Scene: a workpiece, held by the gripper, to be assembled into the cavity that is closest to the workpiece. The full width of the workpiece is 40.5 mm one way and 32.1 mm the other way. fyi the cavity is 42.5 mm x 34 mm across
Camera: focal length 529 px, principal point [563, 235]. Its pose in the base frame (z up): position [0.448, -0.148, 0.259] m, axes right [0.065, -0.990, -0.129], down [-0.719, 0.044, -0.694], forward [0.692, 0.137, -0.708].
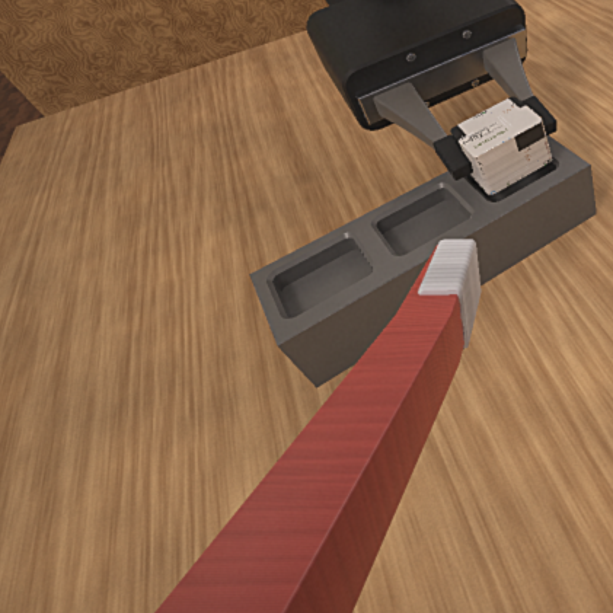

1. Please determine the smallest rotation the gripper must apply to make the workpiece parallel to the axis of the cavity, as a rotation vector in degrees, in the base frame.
[3, 3, 0]
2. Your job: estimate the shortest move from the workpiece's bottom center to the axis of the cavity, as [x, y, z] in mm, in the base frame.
[0.3, -0.1, 0.0]
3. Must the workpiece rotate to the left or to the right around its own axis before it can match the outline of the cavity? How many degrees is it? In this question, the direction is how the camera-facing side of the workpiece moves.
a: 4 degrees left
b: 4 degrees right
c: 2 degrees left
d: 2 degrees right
b
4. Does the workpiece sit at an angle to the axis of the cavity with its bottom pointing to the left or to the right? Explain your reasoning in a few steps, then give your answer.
Bottom at [508, 163]
20 mm back along its center line: [498, 134]
If it were straight, that would be at [500, 133]
The difference has a component of 2.6 px to the left
At about 1.92 px/mm, that's 2.6 / 1.92 = 1.4 mm
Its rear end leans asin(1.4 / 20) = 4° that way, so its bottom points to the right
Answer: right
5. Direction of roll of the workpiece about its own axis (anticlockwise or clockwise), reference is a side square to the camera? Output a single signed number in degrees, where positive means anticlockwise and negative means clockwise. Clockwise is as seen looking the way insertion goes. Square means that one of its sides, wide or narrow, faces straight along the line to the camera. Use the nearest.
17
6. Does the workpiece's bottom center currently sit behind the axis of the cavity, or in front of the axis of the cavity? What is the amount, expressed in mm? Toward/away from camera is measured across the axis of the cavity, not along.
in front, 0.2 mm
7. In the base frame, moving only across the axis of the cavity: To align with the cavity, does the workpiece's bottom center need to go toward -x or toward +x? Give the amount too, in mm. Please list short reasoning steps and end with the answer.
Move to the right ≈ 0.2 mm, along [0.29, -0.96, 0.00]
Move away from the viewer ≈ 0.2 mm, along [0.96, 0.29, 0.00]
x: 0.2 × 0.29 + 0.2 × 0.96 = 0.2 mm
Answer: +x, 0.2 mm
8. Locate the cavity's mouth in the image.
[510, 168]
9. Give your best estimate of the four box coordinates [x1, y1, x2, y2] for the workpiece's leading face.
[464, 133, 554, 196]
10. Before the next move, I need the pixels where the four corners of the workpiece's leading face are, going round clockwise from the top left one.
[464, 167], [525, 133], [554, 159], [489, 196]
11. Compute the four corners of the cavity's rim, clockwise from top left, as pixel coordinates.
[462, 172], [525, 139], [558, 165], [493, 201]
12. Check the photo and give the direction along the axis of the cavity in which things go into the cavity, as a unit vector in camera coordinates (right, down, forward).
[0.13, 0.69, 0.71]
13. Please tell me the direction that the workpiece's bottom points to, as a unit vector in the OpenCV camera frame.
[0.19, 0.66, 0.73]
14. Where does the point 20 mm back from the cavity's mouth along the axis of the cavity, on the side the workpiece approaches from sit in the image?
[502, 139]
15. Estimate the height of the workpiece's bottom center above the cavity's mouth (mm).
3.9 mm
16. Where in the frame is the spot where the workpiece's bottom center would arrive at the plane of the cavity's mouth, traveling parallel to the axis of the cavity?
[510, 169]
